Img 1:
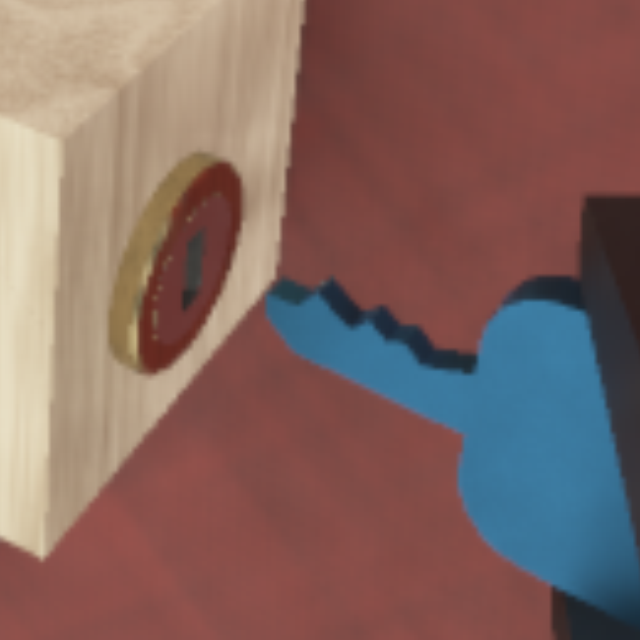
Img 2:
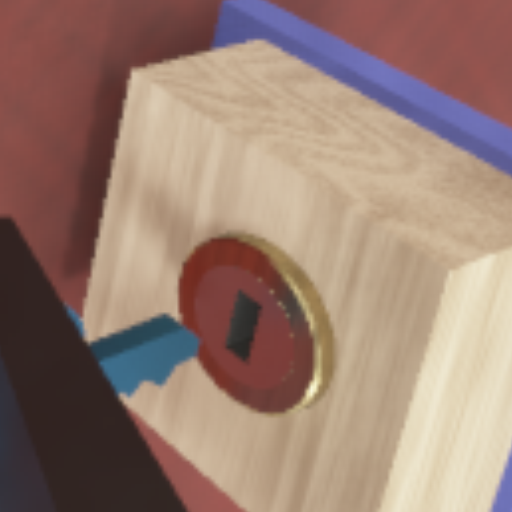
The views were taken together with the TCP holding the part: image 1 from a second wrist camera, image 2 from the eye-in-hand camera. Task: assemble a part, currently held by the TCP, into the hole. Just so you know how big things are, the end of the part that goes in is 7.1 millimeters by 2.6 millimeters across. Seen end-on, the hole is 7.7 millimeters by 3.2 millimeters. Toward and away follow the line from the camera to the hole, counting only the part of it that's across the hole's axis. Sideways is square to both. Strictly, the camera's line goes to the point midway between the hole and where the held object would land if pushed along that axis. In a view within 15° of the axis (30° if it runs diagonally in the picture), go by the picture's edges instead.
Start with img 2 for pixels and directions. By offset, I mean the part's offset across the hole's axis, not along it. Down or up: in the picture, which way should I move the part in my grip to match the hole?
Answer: down
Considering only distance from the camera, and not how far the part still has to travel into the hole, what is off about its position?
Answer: It is too far from the camera
